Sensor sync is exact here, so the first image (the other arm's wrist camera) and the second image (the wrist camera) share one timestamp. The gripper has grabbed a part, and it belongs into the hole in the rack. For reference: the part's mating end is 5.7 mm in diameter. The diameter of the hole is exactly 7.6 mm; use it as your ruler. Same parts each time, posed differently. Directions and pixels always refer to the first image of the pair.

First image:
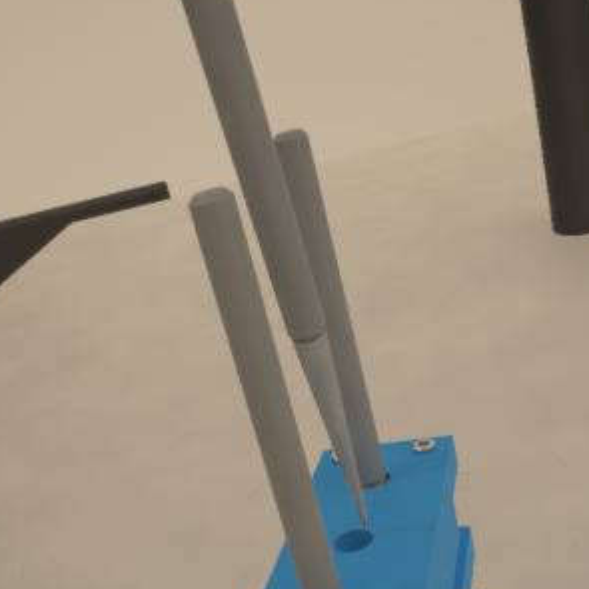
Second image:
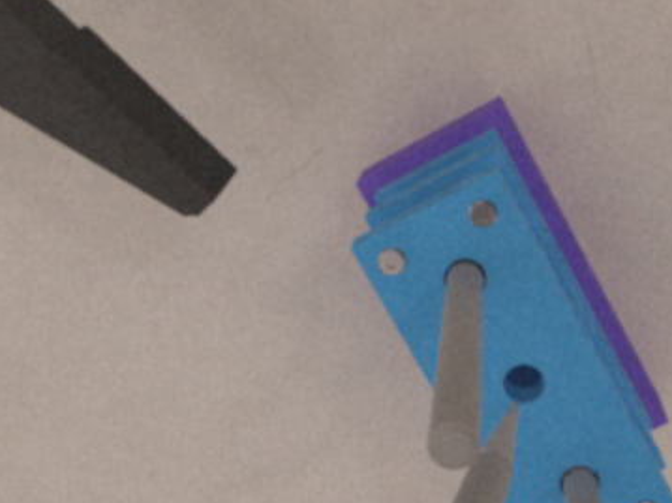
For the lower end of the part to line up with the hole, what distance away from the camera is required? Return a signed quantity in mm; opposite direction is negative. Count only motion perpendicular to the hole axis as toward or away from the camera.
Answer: -1.2
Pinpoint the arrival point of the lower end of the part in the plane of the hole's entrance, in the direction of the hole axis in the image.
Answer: (368, 533)
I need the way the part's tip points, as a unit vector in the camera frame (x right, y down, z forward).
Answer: [0.25, 0.76, 0.60]

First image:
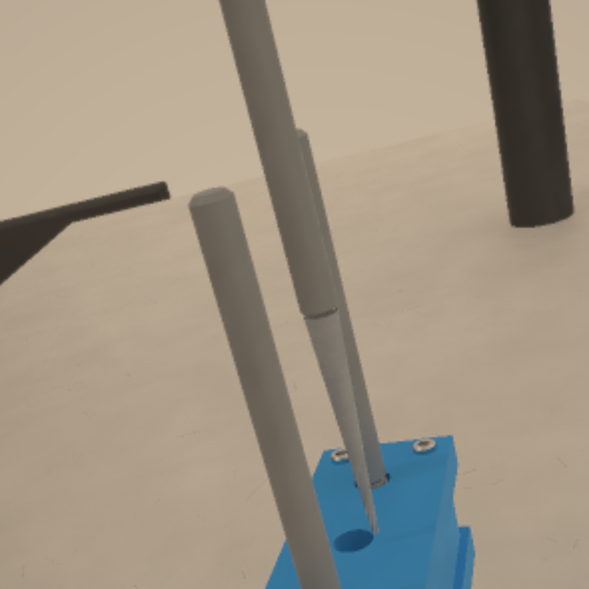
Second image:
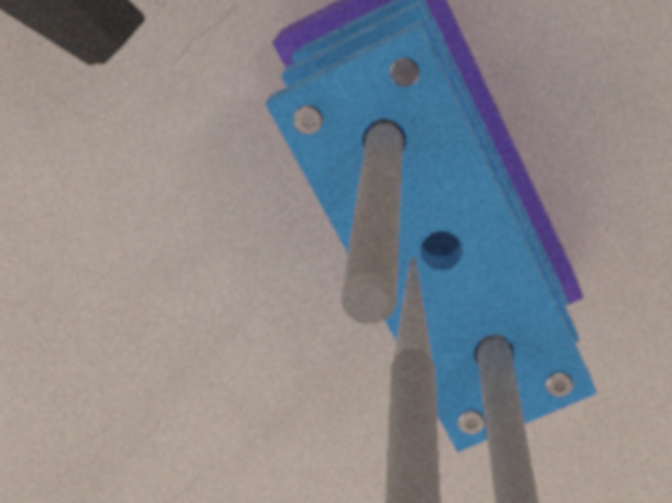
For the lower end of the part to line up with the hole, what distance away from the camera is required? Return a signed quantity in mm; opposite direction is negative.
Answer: +2.8
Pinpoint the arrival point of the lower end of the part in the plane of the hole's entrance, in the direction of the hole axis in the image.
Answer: (378, 542)
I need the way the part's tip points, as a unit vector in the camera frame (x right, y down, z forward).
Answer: [0.23, 0.87, 0.43]

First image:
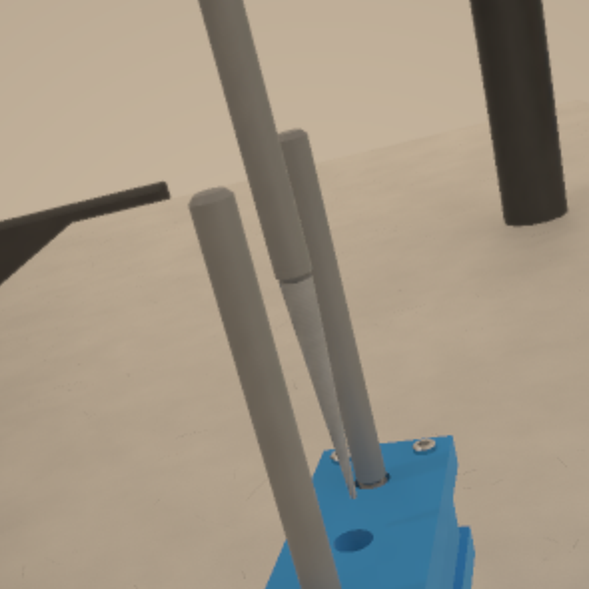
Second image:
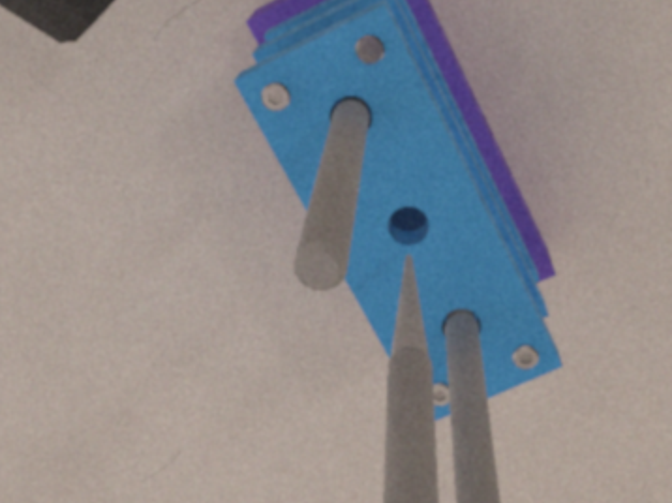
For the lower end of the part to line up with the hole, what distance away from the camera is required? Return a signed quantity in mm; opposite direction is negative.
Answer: -2.3
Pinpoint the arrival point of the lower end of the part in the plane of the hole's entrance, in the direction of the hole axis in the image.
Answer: (362, 531)
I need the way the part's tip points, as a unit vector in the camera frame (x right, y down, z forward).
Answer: [0.24, 0.87, 0.43]
